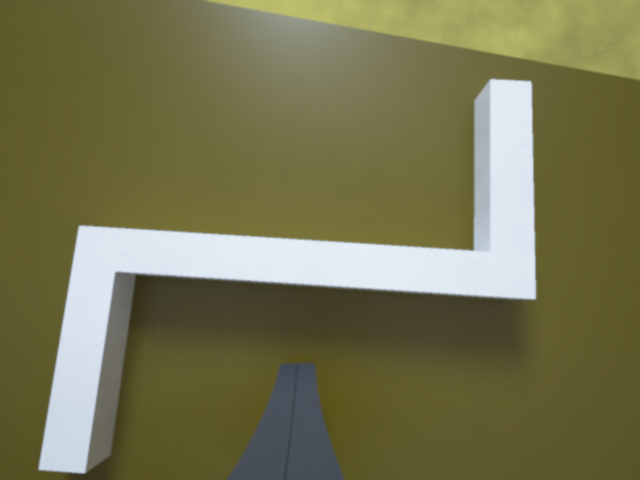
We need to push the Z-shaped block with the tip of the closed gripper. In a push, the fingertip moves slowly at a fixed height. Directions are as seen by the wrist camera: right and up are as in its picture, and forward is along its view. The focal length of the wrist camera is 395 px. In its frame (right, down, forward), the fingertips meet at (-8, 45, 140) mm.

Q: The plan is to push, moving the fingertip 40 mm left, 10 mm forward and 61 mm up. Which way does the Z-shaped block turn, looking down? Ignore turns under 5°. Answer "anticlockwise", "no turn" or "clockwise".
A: clockwise

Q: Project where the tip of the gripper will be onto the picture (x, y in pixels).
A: (193, 197)

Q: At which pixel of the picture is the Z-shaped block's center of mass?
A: (303, 263)

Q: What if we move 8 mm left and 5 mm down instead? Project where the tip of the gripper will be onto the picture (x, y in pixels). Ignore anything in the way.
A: (275, 382)

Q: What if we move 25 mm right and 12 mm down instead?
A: (369, 401)
